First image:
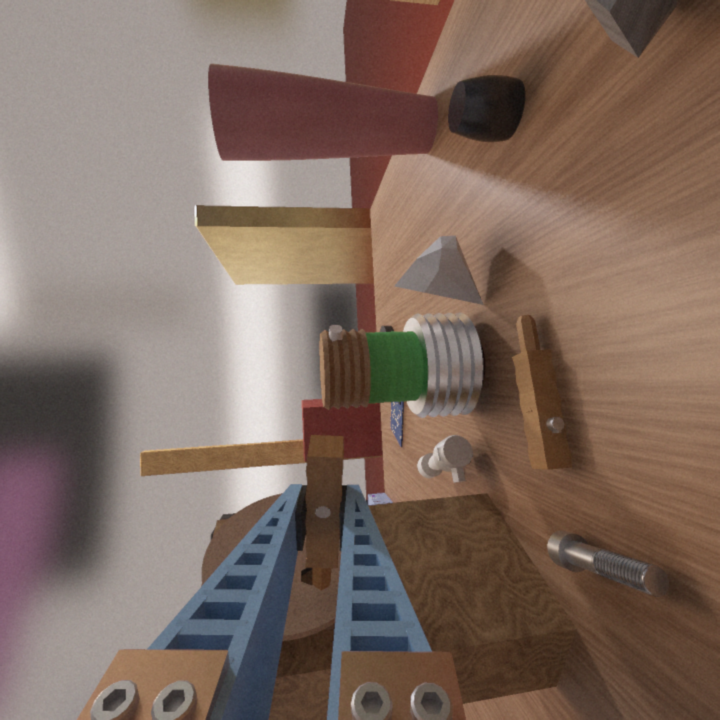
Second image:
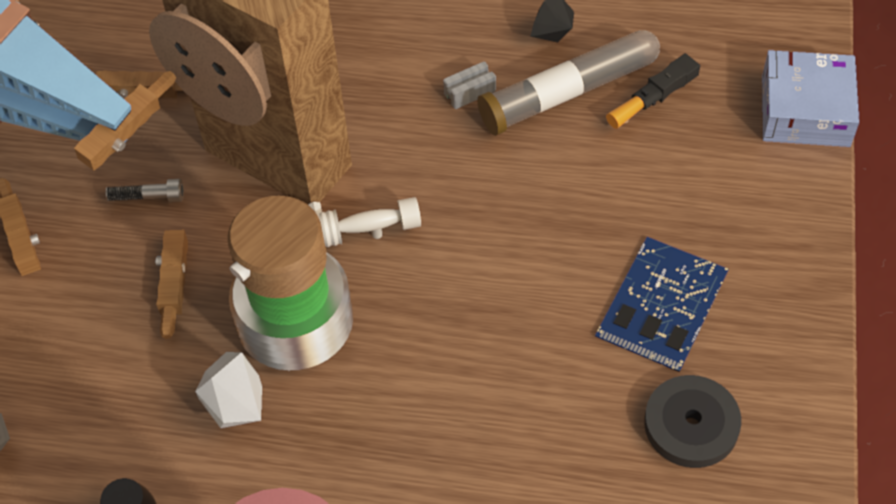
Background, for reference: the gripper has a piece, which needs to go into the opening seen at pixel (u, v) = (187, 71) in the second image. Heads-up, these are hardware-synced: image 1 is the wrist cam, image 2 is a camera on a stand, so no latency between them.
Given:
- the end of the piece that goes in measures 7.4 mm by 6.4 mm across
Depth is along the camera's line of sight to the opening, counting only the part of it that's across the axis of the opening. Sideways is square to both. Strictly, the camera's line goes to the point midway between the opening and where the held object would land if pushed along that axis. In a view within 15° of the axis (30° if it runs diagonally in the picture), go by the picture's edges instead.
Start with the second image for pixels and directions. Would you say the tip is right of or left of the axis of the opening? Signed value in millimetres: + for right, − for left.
-4.0
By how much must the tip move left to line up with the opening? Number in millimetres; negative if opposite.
-4.0
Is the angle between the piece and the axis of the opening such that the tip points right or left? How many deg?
1° right
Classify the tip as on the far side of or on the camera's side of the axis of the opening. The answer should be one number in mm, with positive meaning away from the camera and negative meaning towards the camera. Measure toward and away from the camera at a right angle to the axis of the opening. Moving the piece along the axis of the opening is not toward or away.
7.0
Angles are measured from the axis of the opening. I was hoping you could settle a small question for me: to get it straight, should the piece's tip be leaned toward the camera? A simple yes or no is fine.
No
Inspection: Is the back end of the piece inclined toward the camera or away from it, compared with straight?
The back end is inclined 3° away from the camera.
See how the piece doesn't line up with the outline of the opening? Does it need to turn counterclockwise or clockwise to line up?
counterclockwise
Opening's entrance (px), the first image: (311, 574)
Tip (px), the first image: (321, 584)
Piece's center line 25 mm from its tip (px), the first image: (323, 533)
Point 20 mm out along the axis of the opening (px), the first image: (309, 534)
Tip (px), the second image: (172, 74)
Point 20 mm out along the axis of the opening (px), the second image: (160, 98)
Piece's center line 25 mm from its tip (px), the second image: (136, 108)
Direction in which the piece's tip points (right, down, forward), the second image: [0.60, -0.70, 0.39]
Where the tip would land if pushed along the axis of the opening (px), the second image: (177, 69)
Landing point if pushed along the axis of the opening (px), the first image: (321, 591)
